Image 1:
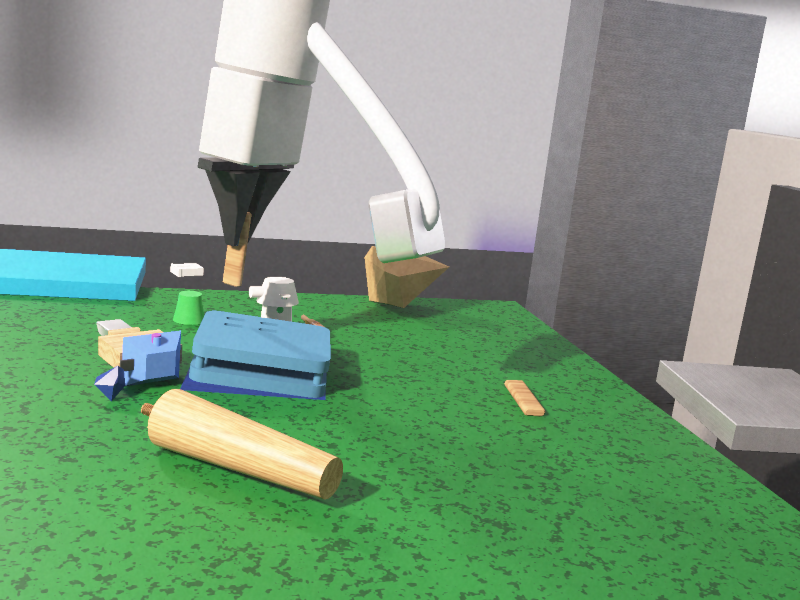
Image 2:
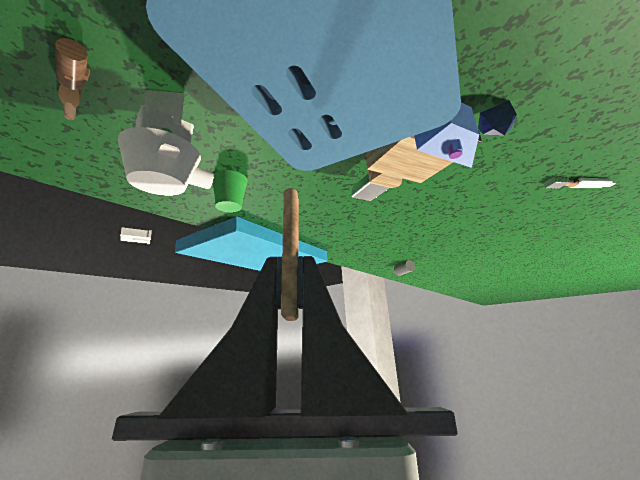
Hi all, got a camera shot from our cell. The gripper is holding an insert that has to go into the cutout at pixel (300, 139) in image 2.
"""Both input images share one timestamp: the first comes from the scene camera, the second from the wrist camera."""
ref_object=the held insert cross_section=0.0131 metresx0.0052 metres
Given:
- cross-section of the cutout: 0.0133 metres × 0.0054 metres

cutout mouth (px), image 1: [236, 319]
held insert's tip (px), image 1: [231, 284]
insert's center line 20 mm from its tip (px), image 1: [236, 254]
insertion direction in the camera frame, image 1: [-0.18, 0.95, 0.24]
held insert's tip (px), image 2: [291, 195]
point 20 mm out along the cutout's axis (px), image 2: [300, 182]
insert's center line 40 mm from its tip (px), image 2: [290, 295]
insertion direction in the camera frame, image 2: [-0.03, -0.92, 0.38]
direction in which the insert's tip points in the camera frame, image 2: [-0.03, -0.92, 0.38]
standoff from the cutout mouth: 20 mm
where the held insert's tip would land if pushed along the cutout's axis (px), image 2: [291, 155]
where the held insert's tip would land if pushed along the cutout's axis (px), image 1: [227, 314]
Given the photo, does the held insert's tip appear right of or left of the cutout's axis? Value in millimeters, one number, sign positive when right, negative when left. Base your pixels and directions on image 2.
-3
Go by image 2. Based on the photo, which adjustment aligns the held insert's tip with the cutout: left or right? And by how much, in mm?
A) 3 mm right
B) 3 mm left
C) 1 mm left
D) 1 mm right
A
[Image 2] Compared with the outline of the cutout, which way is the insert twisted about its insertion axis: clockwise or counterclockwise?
It's twisted clockwise.
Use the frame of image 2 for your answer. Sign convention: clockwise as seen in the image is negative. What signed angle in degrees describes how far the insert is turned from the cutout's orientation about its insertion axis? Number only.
-27.3
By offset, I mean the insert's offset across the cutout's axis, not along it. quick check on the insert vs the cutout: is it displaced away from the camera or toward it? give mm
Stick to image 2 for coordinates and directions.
away from the camera, 10 mm
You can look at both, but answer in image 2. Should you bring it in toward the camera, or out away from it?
In toward the camera
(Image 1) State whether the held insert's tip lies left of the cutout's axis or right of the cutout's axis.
left
